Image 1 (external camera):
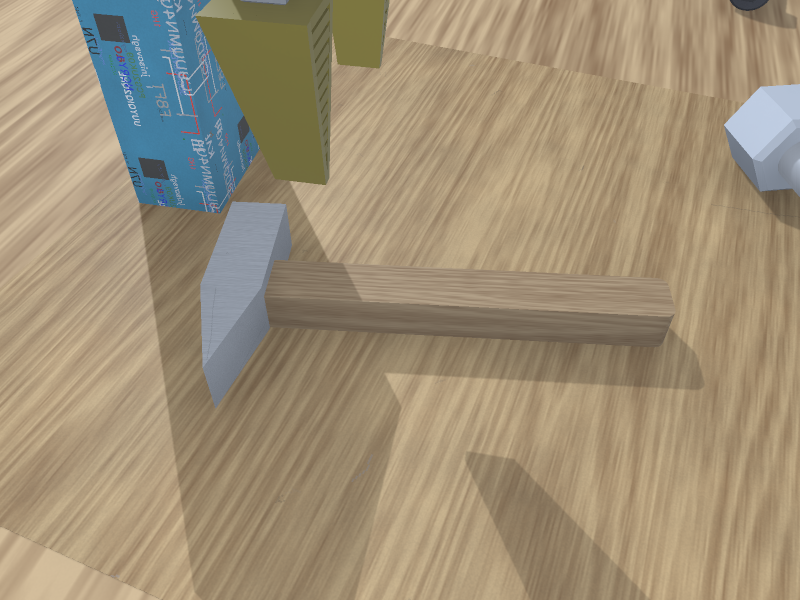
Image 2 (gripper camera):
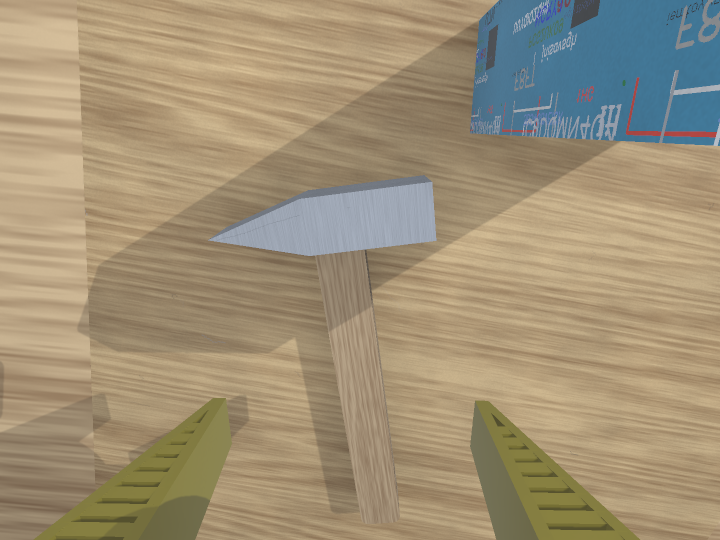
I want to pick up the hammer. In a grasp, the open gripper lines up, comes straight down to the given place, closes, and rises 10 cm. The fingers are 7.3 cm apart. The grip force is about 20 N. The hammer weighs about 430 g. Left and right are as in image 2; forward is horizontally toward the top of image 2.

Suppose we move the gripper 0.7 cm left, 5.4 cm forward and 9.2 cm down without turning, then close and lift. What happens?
A finger hits the hammer on the way in.

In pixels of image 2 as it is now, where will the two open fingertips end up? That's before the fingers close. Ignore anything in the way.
(265, 194) and (419, 194)

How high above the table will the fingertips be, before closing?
0.4 cm

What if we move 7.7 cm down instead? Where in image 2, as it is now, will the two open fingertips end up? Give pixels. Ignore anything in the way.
(281, 312) and (433, 312)

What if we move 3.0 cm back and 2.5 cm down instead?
(258, 440) and (449, 443)

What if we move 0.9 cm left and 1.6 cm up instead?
(177, 461) and (453, 465)

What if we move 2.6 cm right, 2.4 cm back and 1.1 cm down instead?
(320, 457) and (533, 460)
